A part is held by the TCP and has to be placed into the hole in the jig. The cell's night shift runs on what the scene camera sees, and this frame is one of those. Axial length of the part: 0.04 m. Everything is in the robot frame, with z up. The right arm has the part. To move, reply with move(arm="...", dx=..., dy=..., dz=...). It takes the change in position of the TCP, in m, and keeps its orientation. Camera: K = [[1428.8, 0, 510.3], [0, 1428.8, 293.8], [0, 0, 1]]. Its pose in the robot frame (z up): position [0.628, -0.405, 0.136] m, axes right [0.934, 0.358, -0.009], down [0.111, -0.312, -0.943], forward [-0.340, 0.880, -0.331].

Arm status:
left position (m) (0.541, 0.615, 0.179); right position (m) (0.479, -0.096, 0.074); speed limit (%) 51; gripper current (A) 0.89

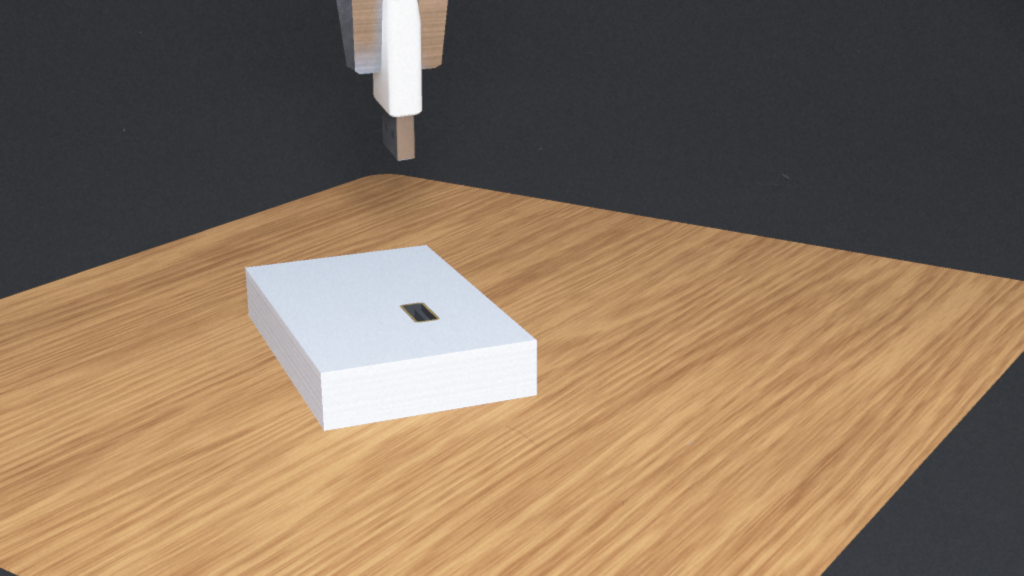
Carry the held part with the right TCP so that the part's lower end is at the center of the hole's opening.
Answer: move(arm="right", dx=0.008, dy=-0.008, dz=-0.039)
